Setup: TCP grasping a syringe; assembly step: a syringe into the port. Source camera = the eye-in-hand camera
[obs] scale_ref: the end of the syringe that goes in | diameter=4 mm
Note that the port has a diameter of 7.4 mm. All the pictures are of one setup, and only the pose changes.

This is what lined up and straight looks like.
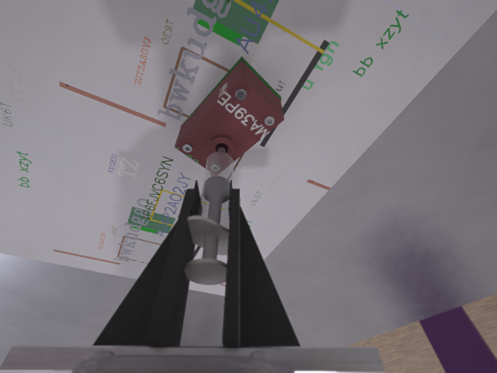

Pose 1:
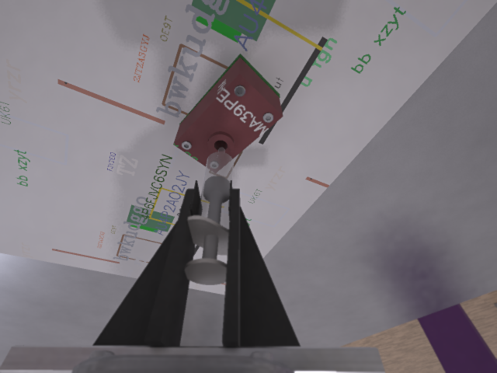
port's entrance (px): (220, 145)
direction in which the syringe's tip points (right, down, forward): [0.01, -0.71, 0.71]
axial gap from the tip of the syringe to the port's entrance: 2 mm

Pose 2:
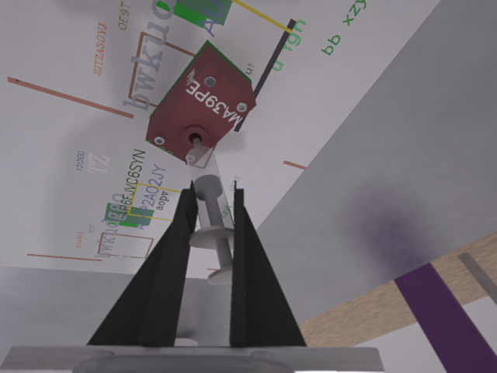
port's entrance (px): (195, 138)
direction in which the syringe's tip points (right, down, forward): [-0.27, -0.80, 0.54]
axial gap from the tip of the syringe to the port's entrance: 3 mm

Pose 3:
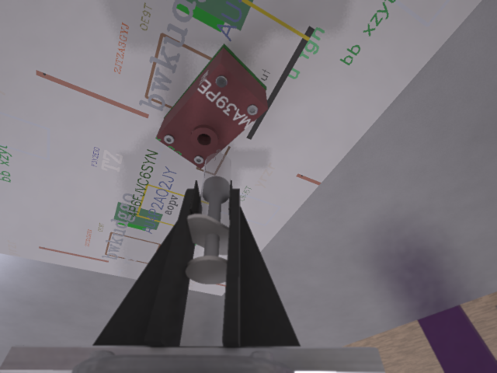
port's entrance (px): (204, 139)
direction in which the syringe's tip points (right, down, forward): [-0.02, -0.68, 0.73]
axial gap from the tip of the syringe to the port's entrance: 0 mm

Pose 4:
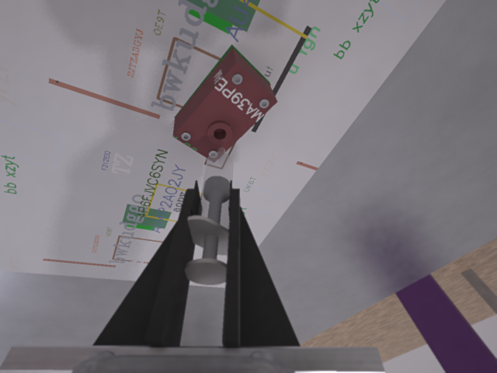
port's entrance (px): (219, 134)
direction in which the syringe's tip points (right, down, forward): [0.01, -0.71, 0.71]
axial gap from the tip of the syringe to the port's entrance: 12 mm

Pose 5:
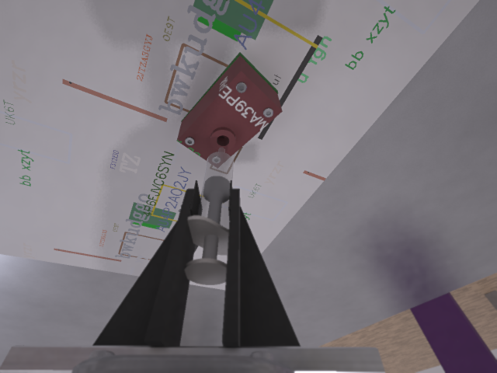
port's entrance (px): (223, 140)
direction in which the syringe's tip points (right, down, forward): [0.01, -0.71, 0.71]
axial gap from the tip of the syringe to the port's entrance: 9 mm
